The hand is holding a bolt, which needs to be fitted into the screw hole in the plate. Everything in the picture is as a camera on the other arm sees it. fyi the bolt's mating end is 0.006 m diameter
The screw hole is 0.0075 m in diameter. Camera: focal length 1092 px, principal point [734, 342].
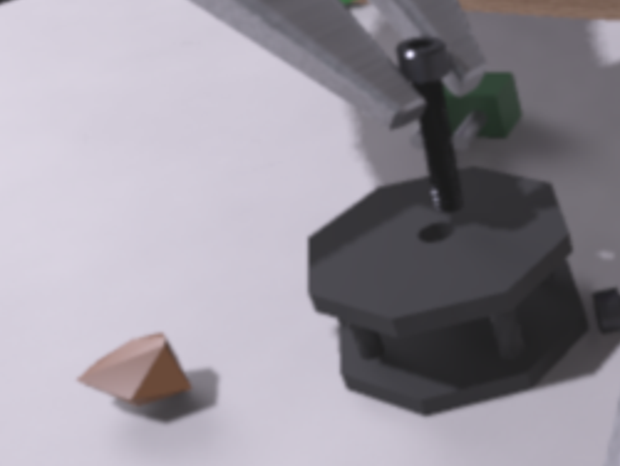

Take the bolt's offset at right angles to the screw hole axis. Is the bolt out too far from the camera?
Yes
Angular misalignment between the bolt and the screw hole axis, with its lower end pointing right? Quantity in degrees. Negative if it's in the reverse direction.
-5
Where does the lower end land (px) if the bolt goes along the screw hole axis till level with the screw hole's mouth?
[453, 220]
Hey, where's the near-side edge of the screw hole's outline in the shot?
[438, 241]
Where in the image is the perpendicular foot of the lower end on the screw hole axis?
[432, 218]
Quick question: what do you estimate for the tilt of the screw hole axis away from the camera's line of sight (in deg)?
60 degrees
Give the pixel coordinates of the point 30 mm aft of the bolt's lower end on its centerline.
[423, 64]
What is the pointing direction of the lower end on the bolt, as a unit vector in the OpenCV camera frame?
[0.00, 0.81, 0.59]
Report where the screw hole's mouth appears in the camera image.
[436, 232]
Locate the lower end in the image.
[449, 206]
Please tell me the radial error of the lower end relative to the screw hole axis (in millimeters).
4.7 mm
